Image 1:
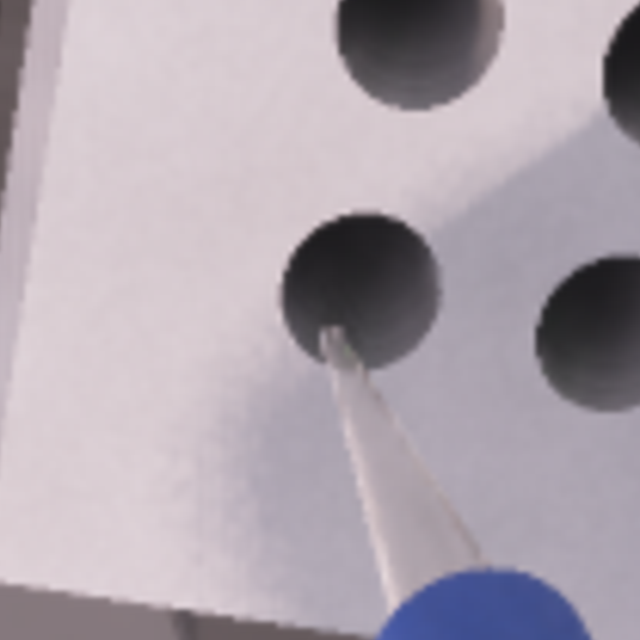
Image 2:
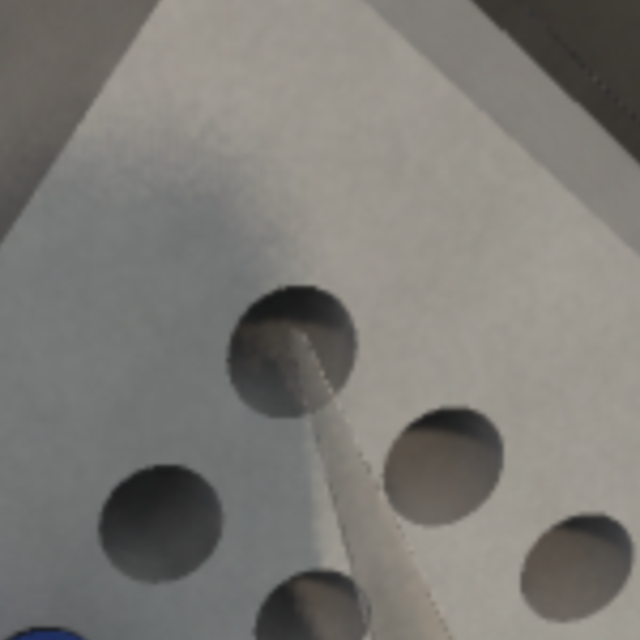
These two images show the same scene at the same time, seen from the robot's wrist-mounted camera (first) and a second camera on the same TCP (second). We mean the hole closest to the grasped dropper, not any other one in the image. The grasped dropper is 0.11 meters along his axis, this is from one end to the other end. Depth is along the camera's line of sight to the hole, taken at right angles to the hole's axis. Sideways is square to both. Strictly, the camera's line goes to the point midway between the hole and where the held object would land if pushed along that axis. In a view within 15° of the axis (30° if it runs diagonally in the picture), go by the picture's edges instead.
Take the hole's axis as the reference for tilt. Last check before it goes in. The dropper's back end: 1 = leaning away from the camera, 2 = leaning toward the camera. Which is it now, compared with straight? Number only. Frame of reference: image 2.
1
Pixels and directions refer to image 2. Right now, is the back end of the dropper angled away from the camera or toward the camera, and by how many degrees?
Away from the camera, 2 degrees
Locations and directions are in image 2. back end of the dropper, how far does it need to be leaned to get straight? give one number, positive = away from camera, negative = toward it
-2°
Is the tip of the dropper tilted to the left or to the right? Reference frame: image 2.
The tip is tilted to the right.
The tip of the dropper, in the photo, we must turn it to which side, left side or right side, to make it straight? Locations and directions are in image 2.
left
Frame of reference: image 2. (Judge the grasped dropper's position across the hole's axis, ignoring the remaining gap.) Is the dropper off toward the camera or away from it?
toward
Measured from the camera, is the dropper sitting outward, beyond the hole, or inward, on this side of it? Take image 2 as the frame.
Inward
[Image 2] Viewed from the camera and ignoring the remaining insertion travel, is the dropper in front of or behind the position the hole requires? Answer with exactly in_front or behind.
in_front
